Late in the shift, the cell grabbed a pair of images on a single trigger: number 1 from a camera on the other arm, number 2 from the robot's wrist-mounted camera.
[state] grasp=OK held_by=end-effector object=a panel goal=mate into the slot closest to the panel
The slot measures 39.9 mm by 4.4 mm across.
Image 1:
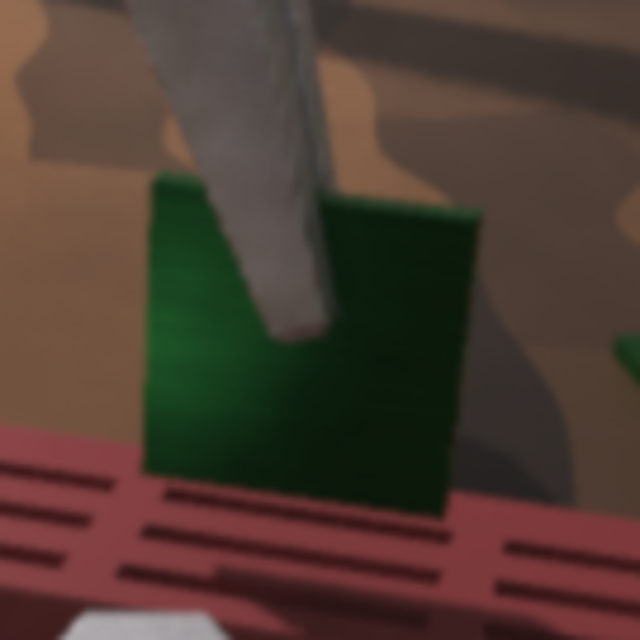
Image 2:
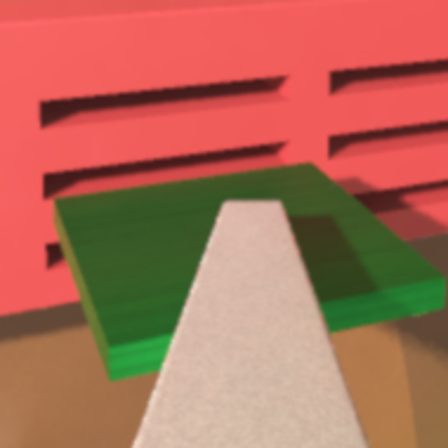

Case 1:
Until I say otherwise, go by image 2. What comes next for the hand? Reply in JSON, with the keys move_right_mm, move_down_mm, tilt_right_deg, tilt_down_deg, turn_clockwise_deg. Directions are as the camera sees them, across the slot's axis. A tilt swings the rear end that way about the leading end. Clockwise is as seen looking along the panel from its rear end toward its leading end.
{"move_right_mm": 0.0, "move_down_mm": 0.0, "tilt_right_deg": 0, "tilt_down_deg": 0, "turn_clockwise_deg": 0}
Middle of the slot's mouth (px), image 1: (288, 554)
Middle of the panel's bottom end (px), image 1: (293, 492)
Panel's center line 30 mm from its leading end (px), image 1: (309, 270)
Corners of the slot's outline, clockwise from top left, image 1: (145, 522), (443, 570), (438, 586), (136, 538)
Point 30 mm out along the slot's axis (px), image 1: (305, 339)
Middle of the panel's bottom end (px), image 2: (188, 190)
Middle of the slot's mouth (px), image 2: (172, 169)
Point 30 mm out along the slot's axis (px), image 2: (235, 252)
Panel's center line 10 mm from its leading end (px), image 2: (209, 218)
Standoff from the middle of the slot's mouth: 0.90 cm
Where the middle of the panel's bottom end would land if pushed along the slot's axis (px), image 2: (172, 169)
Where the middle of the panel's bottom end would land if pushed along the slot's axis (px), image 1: (288, 554)
